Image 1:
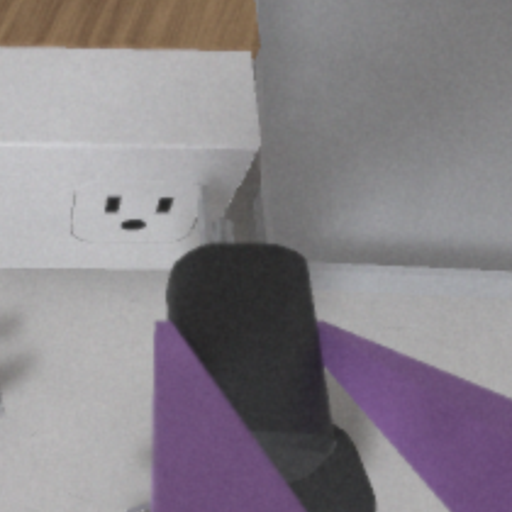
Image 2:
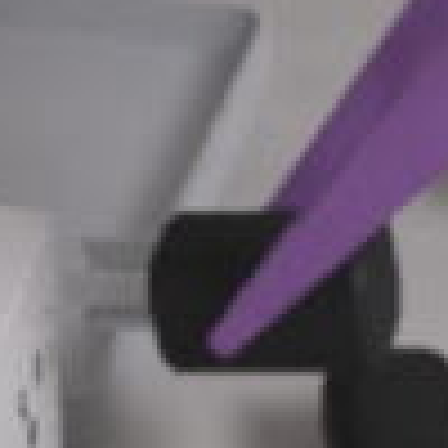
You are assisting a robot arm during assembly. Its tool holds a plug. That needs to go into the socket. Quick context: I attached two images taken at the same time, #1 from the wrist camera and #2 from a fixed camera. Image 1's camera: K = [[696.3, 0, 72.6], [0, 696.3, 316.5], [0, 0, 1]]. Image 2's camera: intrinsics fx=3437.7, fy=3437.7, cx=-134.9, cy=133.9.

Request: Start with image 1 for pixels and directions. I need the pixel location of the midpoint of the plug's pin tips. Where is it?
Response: [226, 207]

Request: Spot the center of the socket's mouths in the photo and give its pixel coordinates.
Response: [136, 214]

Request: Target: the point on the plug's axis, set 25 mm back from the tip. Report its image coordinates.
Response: [236, 303]

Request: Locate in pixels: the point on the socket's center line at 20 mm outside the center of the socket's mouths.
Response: [139, 289]

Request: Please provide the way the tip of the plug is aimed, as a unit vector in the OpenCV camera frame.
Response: [0.02, -0.88, 0.47]

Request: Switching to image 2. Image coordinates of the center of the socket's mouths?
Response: [31, 409]

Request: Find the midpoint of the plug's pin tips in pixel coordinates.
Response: [81, 292]

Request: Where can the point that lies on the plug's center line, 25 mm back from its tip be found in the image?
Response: [205, 291]

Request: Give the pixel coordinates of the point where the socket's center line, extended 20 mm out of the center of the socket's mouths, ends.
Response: [133, 421]

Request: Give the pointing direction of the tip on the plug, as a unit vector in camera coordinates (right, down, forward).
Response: [-0.93, 0.02, 0.37]

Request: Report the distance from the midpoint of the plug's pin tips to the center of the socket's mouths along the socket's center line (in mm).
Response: 6.0

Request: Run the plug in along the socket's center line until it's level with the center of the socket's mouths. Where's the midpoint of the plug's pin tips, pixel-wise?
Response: [51, 289]

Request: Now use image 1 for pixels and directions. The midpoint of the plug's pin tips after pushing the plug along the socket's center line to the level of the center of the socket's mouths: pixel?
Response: [224, 184]

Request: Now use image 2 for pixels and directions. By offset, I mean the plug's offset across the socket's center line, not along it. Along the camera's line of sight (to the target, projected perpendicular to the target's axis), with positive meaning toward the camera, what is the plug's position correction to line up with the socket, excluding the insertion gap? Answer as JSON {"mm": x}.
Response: {"mm": 5.9}

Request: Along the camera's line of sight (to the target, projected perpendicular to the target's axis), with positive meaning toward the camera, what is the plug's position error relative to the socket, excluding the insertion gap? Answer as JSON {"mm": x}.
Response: {"mm": -5.9}

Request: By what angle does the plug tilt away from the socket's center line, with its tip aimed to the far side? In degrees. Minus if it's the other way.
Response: +7.3

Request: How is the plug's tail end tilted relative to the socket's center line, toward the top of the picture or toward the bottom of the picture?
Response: up
